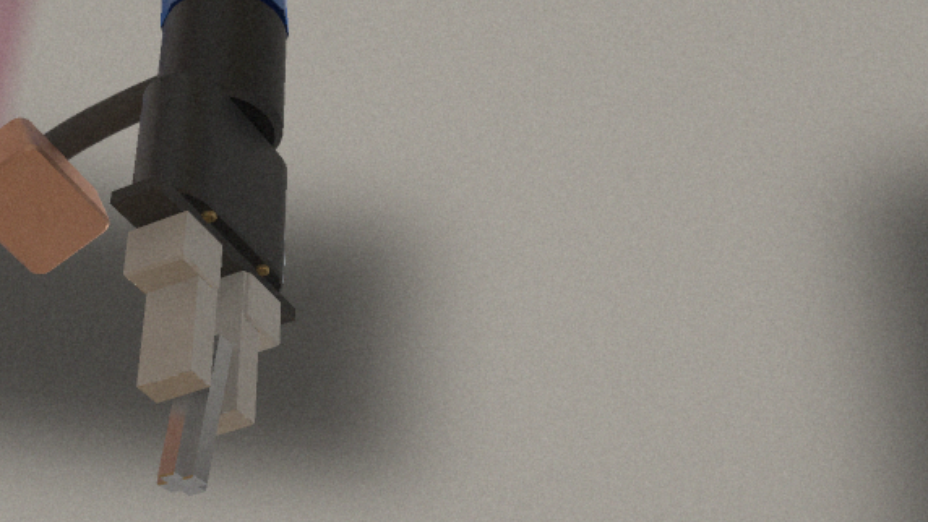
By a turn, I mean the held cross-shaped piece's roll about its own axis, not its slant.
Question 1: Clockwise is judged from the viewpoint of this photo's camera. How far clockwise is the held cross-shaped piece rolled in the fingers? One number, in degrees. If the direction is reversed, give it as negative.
-7

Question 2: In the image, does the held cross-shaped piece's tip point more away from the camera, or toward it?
Toward
